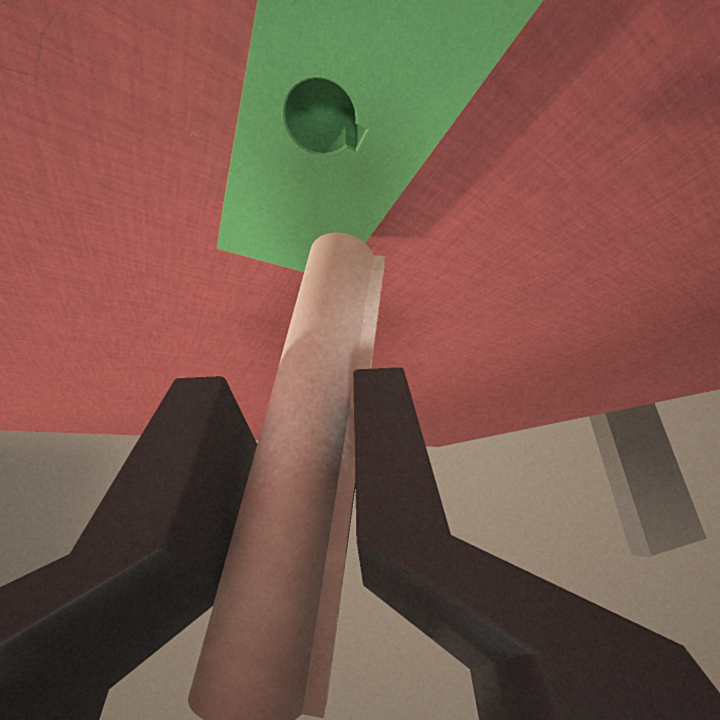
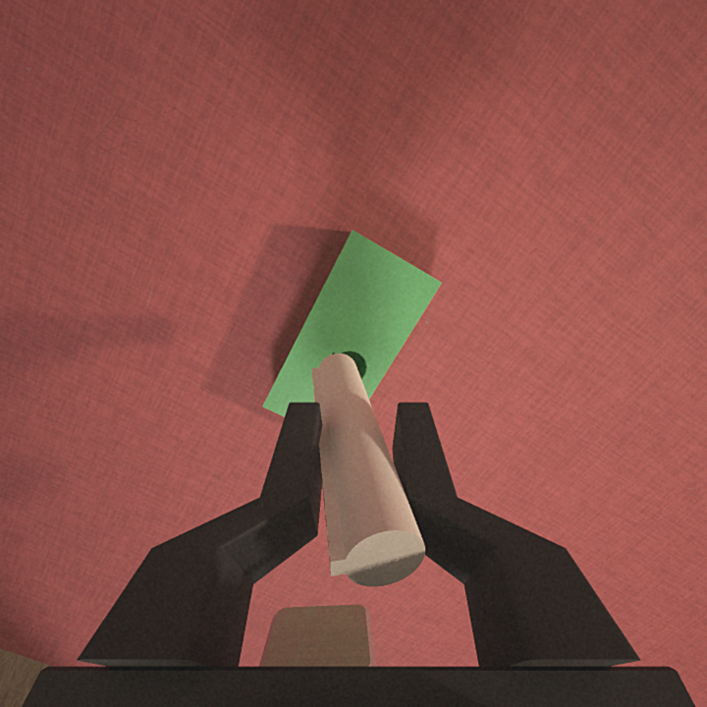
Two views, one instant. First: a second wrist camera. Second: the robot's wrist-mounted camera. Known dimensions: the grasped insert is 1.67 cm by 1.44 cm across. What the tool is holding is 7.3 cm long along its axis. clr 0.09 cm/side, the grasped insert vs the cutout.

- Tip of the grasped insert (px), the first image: (342, 258)
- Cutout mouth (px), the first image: (320, 120)
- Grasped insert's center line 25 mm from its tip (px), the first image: (321, 356)
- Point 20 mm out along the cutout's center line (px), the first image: (320, 183)
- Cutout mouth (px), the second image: (349, 367)
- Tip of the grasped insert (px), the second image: (337, 370)
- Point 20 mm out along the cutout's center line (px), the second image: (347, 384)
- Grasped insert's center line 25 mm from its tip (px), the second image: (346, 407)
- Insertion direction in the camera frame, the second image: [0.00, -0.33, 0.95]
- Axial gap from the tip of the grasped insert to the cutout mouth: 31 mm
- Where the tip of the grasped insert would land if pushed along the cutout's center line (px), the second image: (341, 346)
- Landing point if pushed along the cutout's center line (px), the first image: (339, 162)
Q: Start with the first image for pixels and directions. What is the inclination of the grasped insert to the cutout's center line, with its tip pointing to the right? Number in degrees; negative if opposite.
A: 10
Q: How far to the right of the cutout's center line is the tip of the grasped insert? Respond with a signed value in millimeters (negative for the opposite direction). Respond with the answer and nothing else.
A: 4
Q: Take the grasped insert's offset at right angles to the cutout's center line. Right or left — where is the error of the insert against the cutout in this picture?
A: Right
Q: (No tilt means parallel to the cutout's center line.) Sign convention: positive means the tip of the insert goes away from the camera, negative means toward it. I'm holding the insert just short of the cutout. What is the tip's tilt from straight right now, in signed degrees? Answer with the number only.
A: 4
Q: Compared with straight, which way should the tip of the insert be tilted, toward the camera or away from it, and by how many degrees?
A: Toward the camera, 4°
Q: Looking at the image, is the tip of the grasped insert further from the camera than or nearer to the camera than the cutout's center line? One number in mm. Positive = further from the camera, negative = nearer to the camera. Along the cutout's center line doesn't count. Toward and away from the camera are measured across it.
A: 10
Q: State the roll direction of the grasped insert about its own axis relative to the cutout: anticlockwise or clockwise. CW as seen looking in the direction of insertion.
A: Anticlockwise
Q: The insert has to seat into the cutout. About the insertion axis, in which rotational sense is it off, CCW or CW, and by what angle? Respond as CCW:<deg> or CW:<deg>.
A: CCW:29
